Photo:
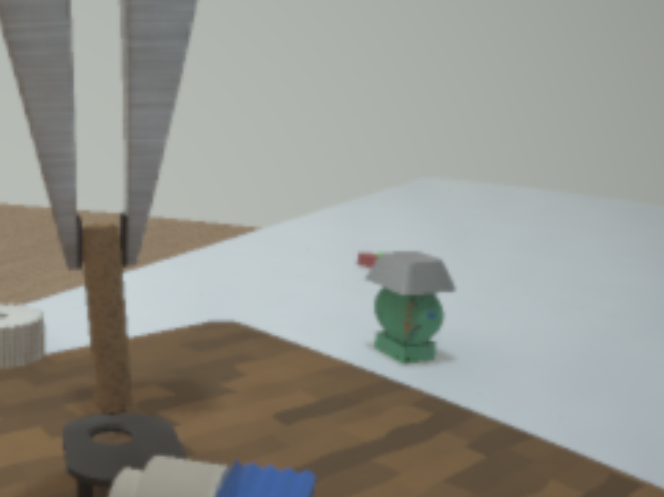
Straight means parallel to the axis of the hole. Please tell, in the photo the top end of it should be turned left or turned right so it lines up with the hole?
right

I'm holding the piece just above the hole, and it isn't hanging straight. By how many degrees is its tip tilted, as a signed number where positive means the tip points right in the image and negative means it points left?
4°

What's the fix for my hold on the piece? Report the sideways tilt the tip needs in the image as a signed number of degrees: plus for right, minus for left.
-4°
